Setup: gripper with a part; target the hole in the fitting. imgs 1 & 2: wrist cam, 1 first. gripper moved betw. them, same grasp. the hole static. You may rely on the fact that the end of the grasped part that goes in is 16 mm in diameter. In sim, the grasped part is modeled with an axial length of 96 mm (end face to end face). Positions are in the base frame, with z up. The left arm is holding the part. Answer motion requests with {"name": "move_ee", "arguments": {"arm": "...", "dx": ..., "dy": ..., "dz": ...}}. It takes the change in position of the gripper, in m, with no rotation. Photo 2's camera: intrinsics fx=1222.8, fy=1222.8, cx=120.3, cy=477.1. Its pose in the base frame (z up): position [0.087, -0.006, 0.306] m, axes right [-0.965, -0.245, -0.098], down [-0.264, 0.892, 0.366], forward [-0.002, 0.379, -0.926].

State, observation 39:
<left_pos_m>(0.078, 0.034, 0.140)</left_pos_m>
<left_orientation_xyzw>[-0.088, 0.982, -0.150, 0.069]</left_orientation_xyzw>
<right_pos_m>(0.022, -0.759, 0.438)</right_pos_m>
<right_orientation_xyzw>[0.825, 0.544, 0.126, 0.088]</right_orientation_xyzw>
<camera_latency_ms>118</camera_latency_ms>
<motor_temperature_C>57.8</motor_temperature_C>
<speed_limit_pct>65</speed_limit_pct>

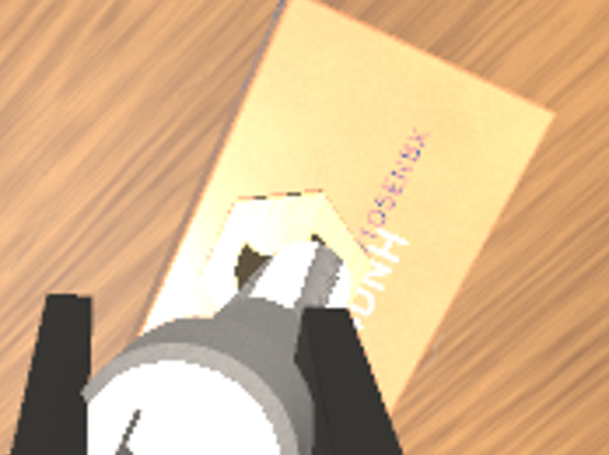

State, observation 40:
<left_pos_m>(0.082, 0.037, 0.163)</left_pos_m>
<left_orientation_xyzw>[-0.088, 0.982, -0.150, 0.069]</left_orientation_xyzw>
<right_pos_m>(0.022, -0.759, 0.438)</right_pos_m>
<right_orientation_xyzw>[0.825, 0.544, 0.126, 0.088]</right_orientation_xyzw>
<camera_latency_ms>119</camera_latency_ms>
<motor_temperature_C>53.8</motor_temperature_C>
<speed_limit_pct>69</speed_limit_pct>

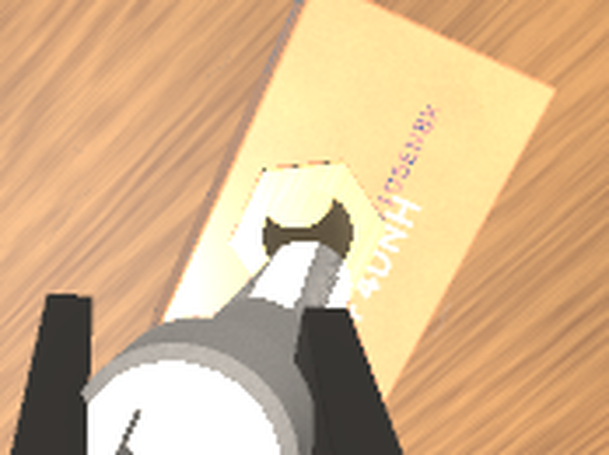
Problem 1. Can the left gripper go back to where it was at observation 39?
{"name": "move_ee", "arguments": {"arm": "left", "dx": -0.004, "dy": -0.003, "dz": -0.023}}
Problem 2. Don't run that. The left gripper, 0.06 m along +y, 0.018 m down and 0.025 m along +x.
{"name": "move_ee", "arguments": {"arm": "left", "dx": 0.025, "dy": 0.060, "dz": -0.018}}
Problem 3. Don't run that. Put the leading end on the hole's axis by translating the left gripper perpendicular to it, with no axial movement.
{"name": "move_ee", "arguments": {"arm": "left", "dx": 0.000, "dy": -0.004, "dz": 0.000}}
